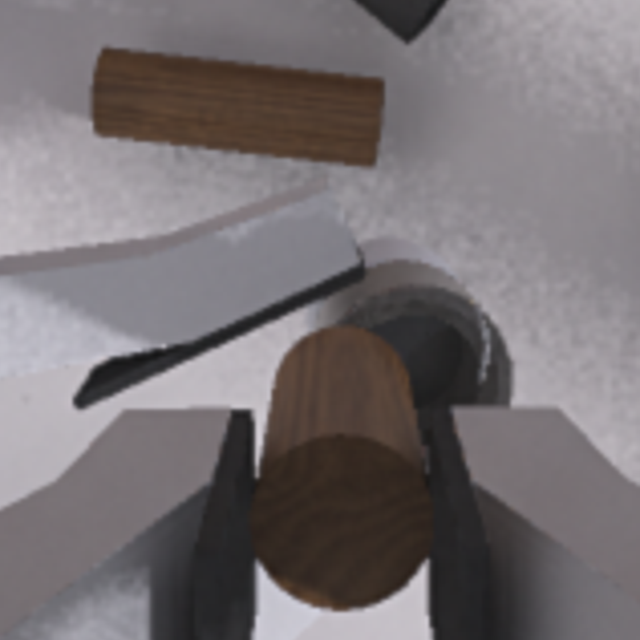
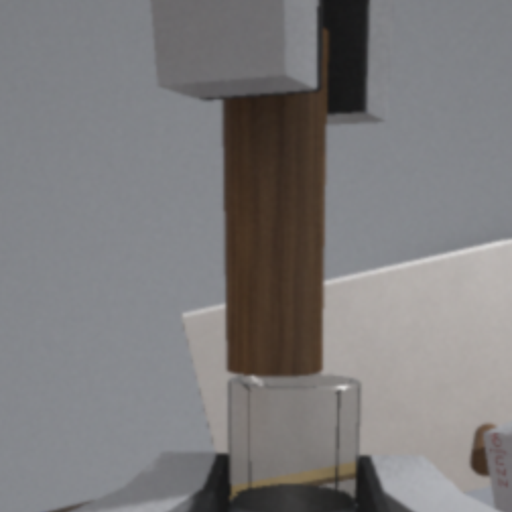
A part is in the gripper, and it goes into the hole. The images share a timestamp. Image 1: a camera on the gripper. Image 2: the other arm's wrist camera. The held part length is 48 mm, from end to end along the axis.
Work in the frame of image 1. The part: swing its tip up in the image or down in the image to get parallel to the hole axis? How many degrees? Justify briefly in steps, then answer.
Tip at (341, 392)
30 mm back along its center line: (341, 465)
If it were straight, that would be at (355, 461)
The difference has a component of 4.2 px down in the image
At about 10.55 px/mm, that's 4.2 / 10.55 = 0.4 mm
Its back end leans asin(0.4 / 30) = 1° that way, so its tip points up in the image
Answer: 1 degree down
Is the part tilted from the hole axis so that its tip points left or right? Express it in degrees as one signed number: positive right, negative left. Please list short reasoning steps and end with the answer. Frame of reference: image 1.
Tip at (341, 392)
30 mm back along its center line: (341, 465)
If it were straight, that would be at (355, 461)
The difference has a component of 13.3 px left
At about 10.9 px/mm, that's 13.3 / 10.9 = 1.2 mm
Its back end leans asin(1.2 / 30) = 2° that way, so its tip points right
Answer: 2
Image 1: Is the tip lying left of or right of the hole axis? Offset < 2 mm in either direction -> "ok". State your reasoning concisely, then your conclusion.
Tip at (341, 392), hole at (414, 384)
Gap along the axis ≈ 2.4 mm
Pushed straight in, it lands at (340, 388)
Its miss has a component of 74.2 px left
Scale that way ≈ 8.95 px/mm
Offset = 74.2 / 8.95 = 8.3 mm
Answer: left
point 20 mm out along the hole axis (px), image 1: (432, 425)
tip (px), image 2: (274, 369)
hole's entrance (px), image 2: (294, 379)
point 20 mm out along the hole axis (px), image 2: (296, 255)
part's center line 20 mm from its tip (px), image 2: (274, 236)
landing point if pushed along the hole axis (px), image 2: (274, 385)
